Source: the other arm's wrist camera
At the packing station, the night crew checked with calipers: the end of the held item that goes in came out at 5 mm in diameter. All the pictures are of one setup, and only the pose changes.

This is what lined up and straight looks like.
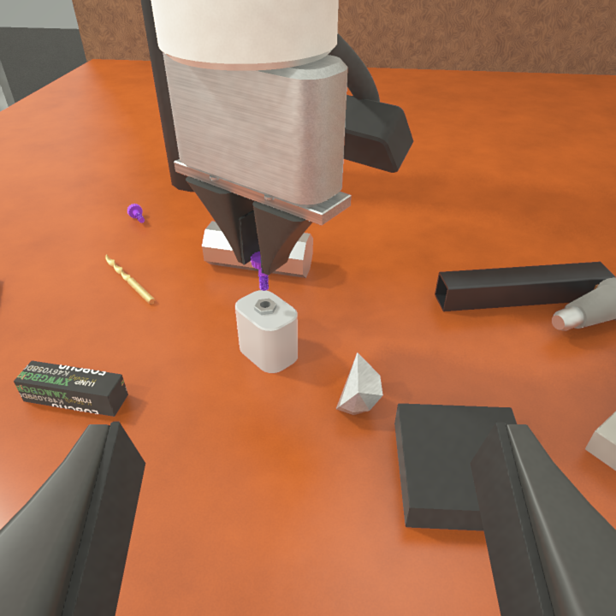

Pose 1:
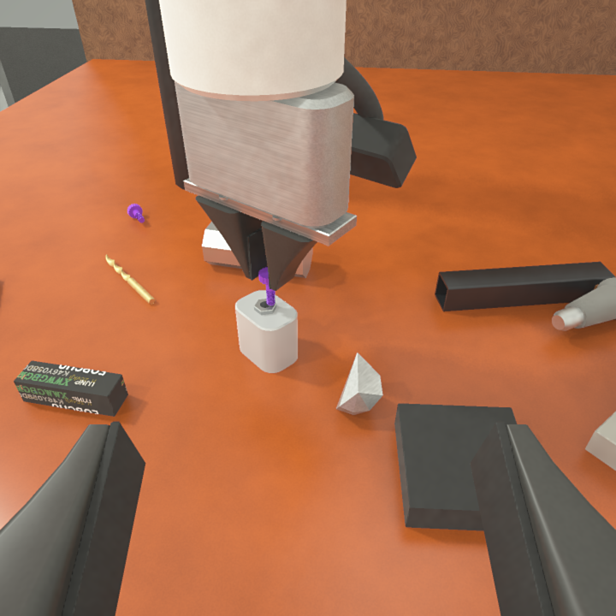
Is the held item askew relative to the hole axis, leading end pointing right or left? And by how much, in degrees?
Left, 0.4 deg
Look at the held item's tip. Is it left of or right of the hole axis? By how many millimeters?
Right, 3.3 mm

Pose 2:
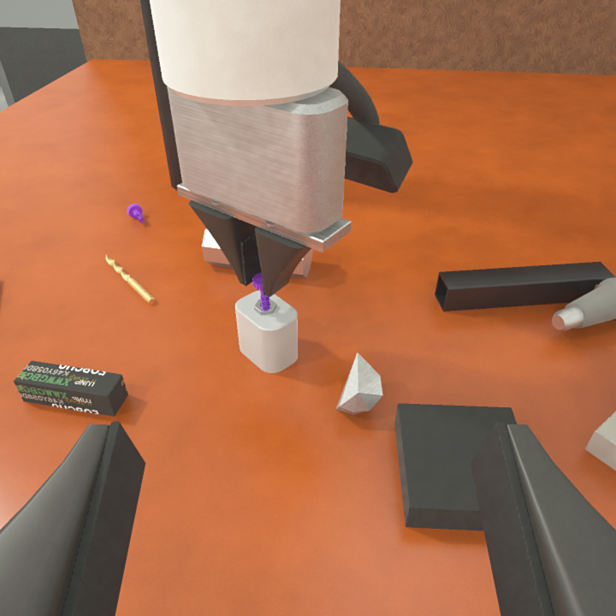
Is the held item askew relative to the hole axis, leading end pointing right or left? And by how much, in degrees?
0.0 deg
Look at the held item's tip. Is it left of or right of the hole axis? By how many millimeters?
Right, 0.1 mm

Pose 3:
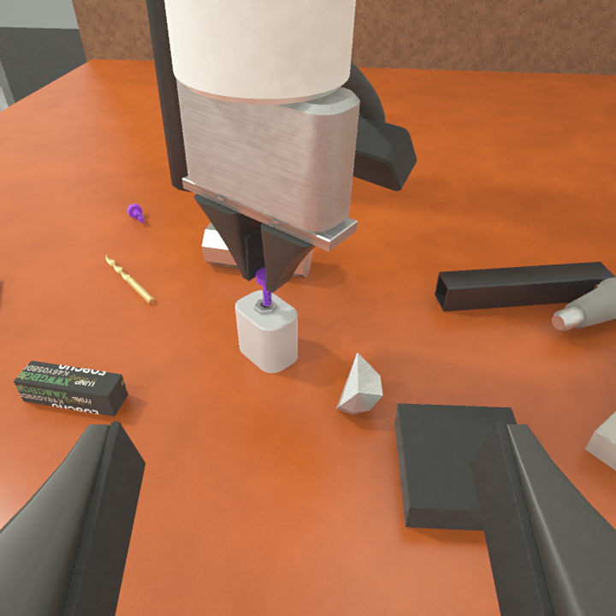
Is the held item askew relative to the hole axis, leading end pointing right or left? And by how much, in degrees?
Left, 1.7 deg
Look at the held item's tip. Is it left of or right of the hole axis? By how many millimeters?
Right, 1.3 mm

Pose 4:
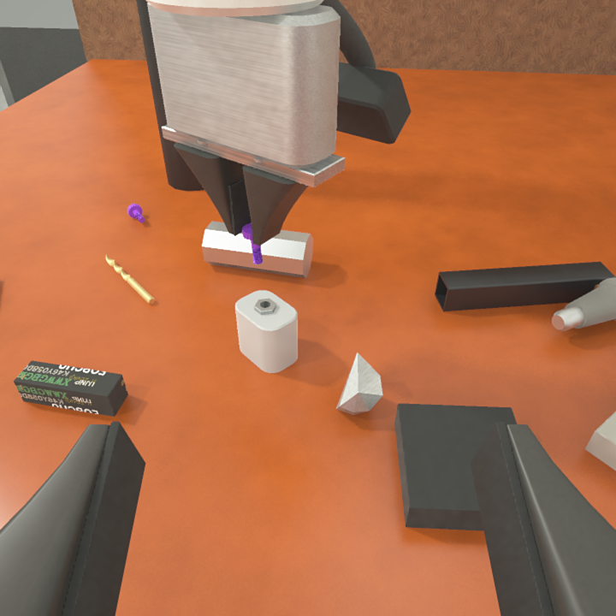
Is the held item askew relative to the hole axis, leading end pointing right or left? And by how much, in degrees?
Right, 3.2 deg
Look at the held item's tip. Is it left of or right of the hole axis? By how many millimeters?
Left, 2.3 mm

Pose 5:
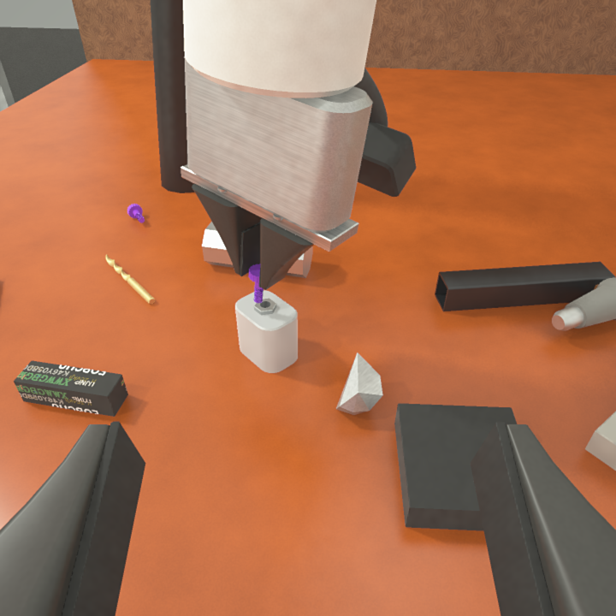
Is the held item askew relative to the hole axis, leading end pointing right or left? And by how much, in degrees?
Left, 6.4 deg
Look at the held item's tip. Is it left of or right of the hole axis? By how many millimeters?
Left, 3.8 mm

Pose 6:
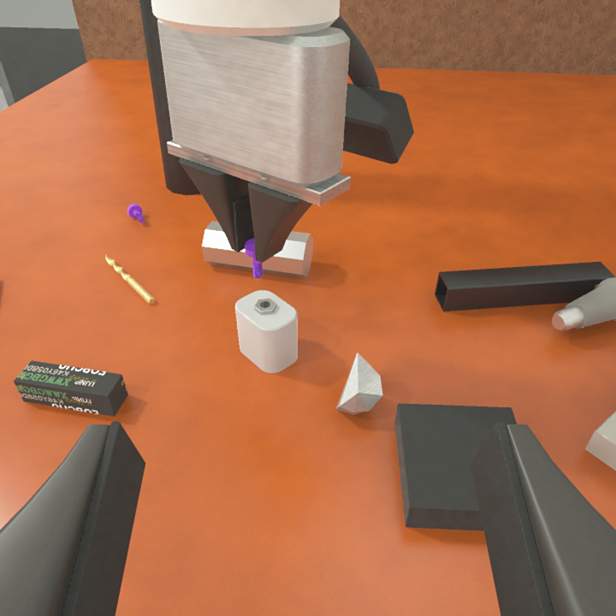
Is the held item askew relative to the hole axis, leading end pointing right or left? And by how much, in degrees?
Left, 0.7 deg
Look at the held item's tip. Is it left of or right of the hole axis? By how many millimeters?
Left, 2.9 mm

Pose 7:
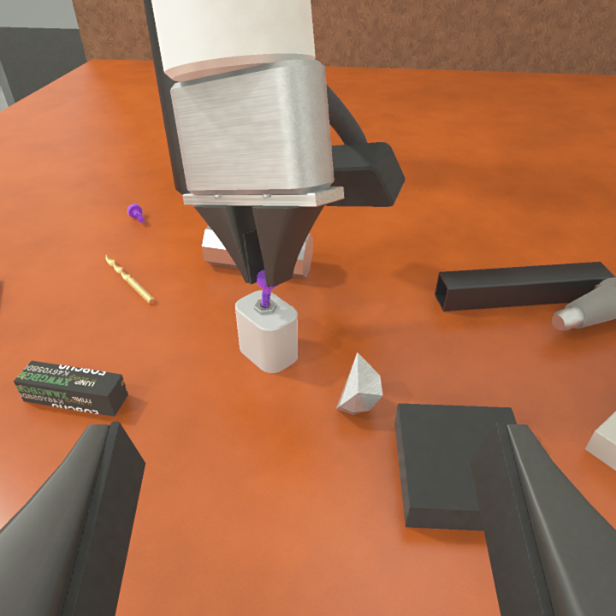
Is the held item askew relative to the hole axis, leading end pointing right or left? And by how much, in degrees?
Left, 7.2 deg
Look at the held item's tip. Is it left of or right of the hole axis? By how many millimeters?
0.0 mm
